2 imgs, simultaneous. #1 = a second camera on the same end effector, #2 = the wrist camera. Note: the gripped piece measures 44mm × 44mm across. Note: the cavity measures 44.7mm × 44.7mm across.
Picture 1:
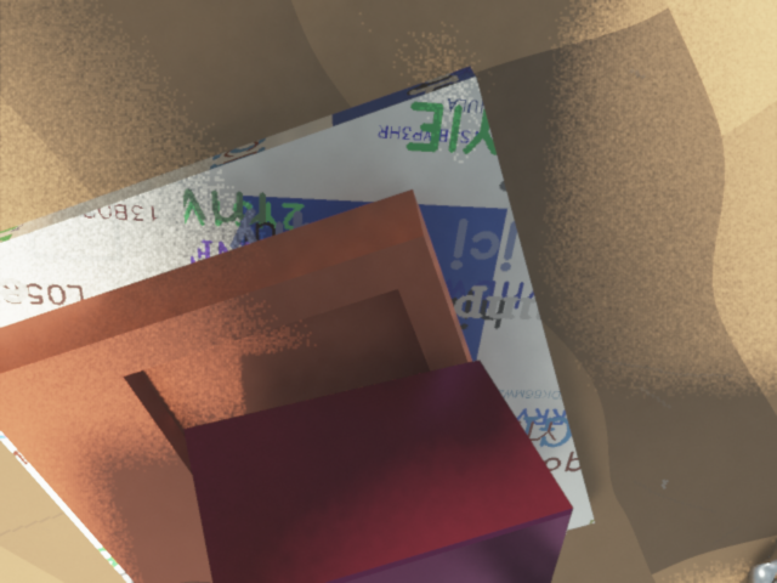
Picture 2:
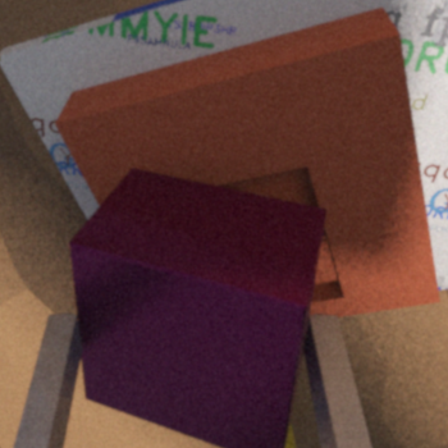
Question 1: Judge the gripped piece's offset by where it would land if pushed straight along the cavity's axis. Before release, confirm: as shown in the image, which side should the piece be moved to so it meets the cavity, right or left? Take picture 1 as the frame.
Left
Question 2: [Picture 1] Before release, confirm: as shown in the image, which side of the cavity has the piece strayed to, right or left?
Right
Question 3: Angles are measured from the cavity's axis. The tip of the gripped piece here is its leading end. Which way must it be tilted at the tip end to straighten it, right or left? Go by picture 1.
right
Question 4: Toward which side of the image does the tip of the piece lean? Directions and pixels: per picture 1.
Left
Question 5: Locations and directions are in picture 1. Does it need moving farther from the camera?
No.
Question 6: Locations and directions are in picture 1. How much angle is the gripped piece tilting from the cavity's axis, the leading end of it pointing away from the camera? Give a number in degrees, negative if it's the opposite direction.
-5
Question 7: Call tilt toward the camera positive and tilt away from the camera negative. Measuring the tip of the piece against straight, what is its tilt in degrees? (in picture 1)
+5°
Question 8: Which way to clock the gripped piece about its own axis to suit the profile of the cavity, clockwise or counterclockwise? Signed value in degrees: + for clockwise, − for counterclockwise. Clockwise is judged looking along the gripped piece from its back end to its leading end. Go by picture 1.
-19
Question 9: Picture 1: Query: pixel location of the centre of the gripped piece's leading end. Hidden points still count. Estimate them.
[340, 485]
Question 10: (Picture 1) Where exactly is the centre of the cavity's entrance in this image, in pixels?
[311, 433]
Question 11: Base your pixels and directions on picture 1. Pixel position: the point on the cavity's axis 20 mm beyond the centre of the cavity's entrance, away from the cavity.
[310, 531]
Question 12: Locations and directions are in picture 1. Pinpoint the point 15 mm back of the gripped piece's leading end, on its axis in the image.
[369, 564]
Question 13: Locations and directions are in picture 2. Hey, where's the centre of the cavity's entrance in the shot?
[238, 253]
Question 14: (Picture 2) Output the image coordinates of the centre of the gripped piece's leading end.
[220, 263]
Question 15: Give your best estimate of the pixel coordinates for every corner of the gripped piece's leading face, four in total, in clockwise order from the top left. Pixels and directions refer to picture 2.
[134, 168], [325, 209], [301, 353], [139, 306]
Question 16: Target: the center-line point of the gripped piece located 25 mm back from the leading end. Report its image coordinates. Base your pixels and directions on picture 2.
[184, 346]
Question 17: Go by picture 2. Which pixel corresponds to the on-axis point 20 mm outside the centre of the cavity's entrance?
[238, 320]
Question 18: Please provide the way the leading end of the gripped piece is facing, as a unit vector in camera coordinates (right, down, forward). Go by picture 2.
[0.33, -0.42, 0.85]
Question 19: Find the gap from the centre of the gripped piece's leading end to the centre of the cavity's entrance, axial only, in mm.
8 mm
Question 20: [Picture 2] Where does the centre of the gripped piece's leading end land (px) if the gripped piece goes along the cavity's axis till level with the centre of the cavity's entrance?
[221, 240]
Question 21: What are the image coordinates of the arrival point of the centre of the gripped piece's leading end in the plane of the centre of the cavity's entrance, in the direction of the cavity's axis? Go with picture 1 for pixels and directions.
[339, 450]
